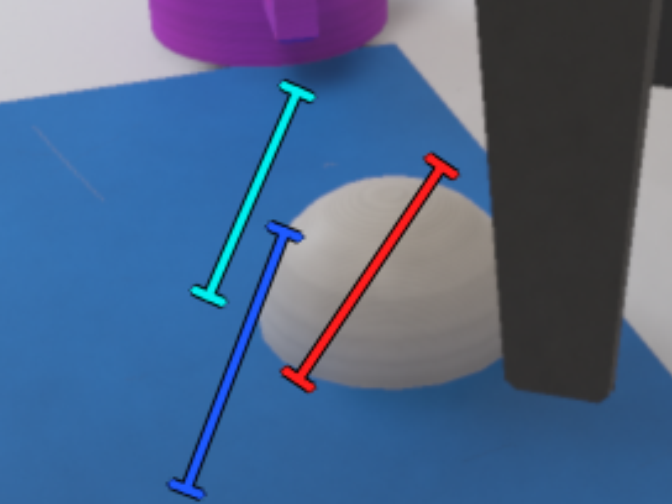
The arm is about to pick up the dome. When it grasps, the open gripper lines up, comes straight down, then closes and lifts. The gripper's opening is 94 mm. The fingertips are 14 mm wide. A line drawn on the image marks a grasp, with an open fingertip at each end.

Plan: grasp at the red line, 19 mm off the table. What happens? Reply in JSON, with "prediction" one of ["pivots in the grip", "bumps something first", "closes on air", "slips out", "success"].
{"prediction": "slips out"}
